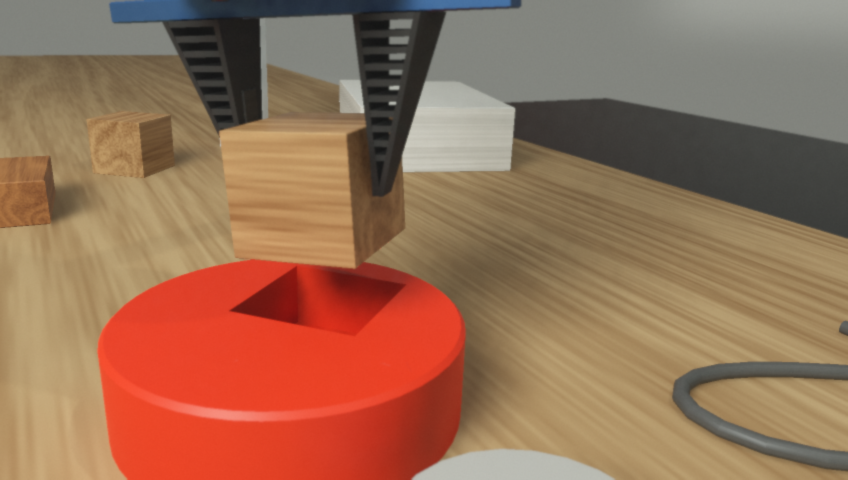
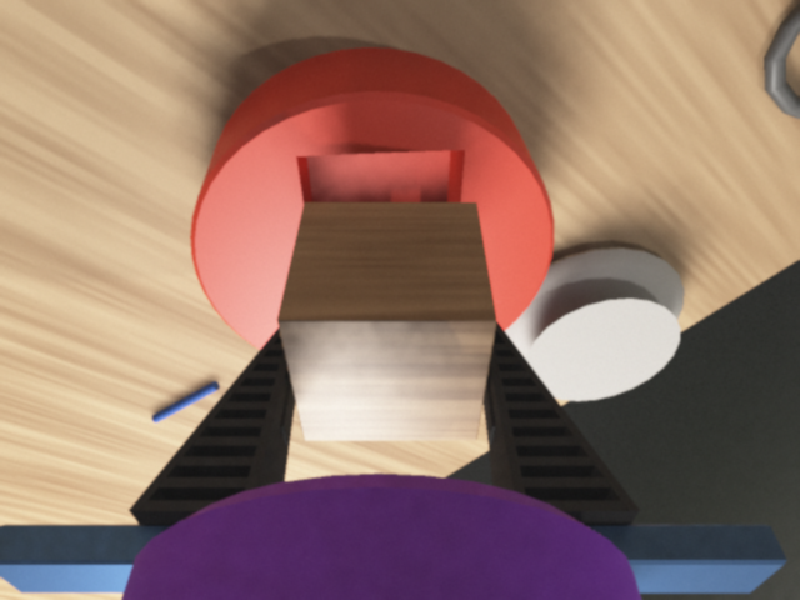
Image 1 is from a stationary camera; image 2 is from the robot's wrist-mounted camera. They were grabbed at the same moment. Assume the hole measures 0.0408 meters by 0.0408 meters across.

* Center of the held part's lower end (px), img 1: (324, 242)
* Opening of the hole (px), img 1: (322, 297)
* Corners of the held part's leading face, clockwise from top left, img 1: (234, 258), (299, 221), (405, 229), (355, 269)
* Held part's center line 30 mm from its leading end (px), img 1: (316, 144)
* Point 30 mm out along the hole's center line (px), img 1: (321, 204)
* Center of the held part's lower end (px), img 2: (391, 267)
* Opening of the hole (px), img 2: (383, 222)
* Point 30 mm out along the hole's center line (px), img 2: (389, 299)
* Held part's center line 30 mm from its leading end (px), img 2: (389, 362)
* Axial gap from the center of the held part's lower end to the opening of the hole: 18 mm
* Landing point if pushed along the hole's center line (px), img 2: (387, 223)
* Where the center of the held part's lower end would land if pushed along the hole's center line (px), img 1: (325, 298)
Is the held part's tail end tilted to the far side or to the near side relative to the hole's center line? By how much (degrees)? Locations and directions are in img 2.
0.0°
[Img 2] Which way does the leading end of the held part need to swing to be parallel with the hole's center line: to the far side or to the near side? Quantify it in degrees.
0.0°
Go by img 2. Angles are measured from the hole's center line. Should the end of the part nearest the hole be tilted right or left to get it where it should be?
left
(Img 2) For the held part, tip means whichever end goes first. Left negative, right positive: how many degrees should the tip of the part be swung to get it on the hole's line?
-4.3°
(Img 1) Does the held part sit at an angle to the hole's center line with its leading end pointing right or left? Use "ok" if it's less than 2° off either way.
Right
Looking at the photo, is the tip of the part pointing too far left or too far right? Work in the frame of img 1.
It's pointing too far right.
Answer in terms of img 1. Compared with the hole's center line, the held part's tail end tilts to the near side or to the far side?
Far side
